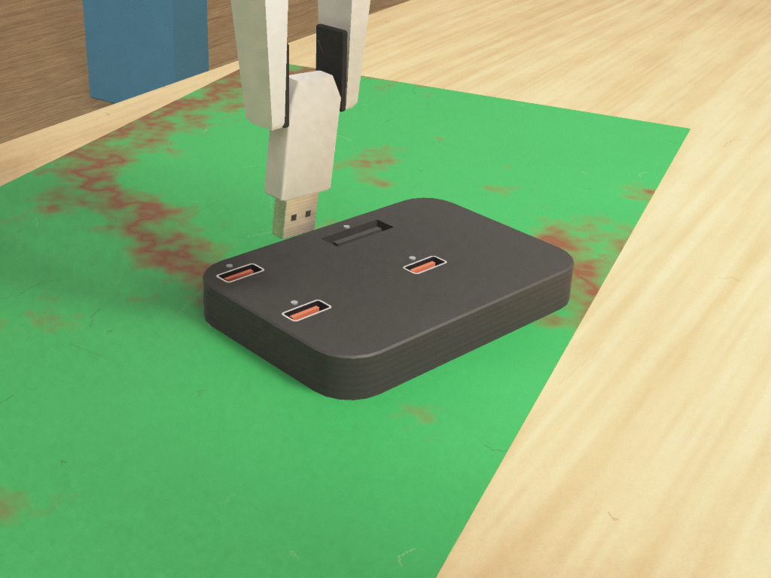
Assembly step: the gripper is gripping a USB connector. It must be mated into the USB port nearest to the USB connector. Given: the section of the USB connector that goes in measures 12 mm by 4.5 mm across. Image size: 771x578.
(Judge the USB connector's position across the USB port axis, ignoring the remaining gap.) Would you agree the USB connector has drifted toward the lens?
No
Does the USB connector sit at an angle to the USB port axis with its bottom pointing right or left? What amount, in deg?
Left, 5 degrees
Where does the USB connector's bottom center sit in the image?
(293, 232)
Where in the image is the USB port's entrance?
(306, 310)
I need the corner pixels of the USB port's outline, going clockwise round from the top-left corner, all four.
(282, 313), (318, 300), (330, 307), (295, 320)
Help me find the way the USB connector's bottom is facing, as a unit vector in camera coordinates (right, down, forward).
[-0.13, 0.89, 0.44]
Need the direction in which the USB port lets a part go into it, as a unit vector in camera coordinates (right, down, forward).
[-0.04, 0.89, 0.45]
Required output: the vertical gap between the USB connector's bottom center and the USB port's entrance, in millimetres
22 mm
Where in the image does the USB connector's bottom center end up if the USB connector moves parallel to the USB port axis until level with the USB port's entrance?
(292, 303)
